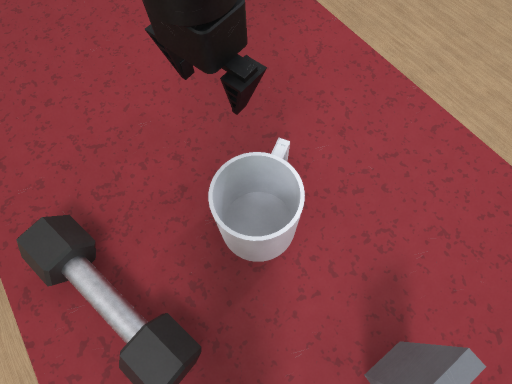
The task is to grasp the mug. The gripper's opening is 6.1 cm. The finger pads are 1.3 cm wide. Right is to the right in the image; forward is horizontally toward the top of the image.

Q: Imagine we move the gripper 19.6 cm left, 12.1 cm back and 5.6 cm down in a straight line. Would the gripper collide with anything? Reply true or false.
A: true
